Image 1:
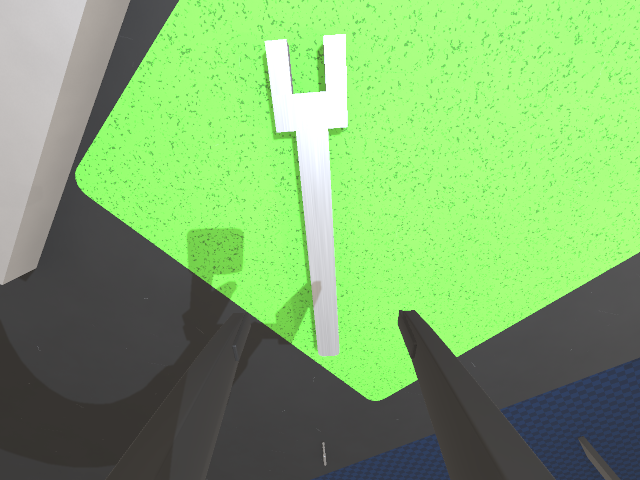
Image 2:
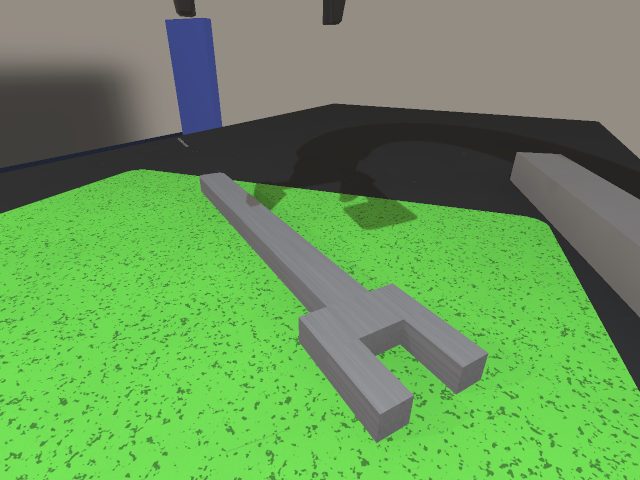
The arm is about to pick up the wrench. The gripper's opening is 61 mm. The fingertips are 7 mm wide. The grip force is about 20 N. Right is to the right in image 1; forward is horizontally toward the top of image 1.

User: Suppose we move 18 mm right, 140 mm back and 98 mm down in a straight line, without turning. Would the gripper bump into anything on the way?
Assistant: No.
